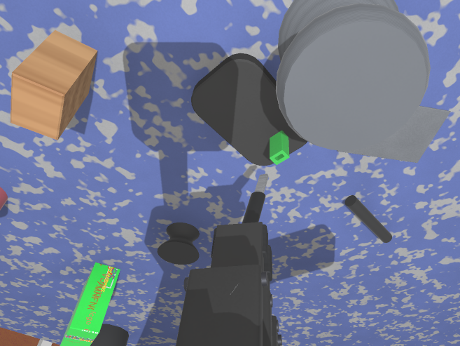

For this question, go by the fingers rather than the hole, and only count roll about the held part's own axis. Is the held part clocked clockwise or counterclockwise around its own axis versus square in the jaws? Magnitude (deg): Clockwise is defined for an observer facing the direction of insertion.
Unclear from this view: somewhere between 16° clockwise and 19° counterclockwise. A closer look or another angle would help.
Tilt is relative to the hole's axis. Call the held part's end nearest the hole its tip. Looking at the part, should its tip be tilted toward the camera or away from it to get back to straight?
toward
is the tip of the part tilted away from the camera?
yes
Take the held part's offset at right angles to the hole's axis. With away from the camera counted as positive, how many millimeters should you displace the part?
-6.9 mm
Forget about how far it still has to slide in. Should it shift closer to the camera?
Yes
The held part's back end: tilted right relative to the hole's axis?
No
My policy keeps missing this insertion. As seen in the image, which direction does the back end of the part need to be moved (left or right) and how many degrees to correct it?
Right, 10 degrees
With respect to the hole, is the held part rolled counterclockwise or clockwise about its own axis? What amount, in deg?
Hard to tell from this view: probably between 40° clockwise and 5° clockwise. I'd look again from closer, or from another side.
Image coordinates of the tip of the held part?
[264, 175]
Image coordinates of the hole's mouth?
[279, 157]
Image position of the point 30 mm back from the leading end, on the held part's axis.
[251, 216]
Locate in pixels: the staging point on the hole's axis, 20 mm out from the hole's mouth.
[279, 184]
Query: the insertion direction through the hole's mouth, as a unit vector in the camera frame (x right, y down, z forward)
[-0.01, -0.75, 0.66]
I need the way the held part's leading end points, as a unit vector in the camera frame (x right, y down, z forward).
[0.16, -0.71, 0.69]
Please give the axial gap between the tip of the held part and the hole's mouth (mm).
6.5 mm
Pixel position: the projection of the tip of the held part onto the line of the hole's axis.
[279, 165]
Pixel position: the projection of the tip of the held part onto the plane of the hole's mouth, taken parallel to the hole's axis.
[264, 167]
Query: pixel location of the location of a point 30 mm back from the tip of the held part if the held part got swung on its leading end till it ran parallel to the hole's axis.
[263, 219]
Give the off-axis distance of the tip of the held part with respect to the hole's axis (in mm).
10.6 mm
